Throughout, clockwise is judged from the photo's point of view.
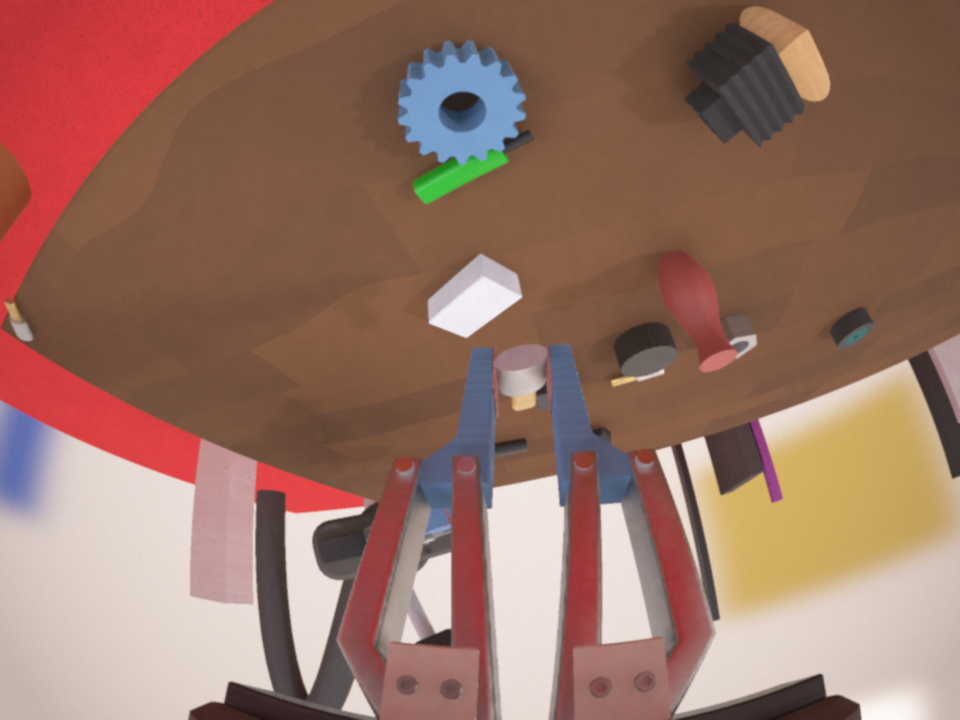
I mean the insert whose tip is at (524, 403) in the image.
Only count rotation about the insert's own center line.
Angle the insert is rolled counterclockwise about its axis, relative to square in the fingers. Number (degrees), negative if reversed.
+13
